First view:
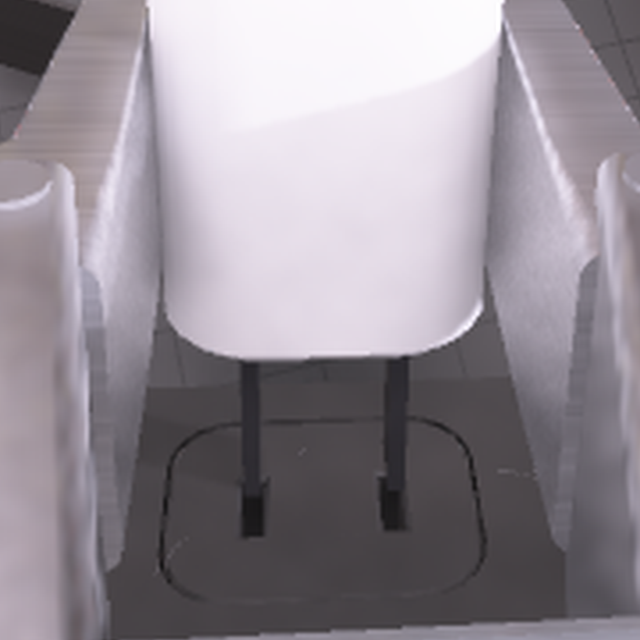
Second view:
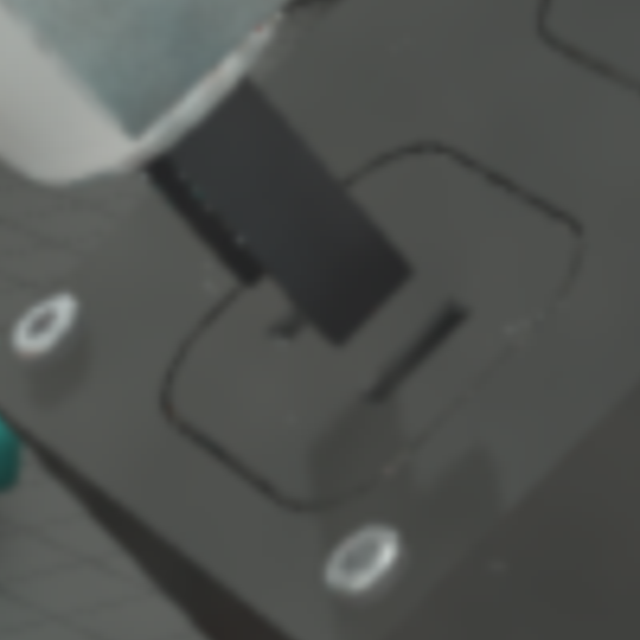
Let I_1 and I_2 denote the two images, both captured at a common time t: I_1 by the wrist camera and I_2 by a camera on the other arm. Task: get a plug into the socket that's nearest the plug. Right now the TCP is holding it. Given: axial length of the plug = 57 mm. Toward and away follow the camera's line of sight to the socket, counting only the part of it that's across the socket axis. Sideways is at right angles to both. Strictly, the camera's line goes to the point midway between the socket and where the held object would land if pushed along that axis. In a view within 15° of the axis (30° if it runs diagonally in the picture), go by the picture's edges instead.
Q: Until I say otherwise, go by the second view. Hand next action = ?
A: It's lined up and straight, so push it straight in.
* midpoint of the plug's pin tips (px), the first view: [323, 472]
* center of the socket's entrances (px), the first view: [322, 502]
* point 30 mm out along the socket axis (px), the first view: [324, 226]
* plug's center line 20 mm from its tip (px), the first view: [324, 289]
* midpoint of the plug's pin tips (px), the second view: [329, 280]
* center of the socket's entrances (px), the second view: [366, 322]
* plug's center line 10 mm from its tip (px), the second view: [225, 162]
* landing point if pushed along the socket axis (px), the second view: [366, 322]
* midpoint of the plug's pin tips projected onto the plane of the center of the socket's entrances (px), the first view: [323, 502]
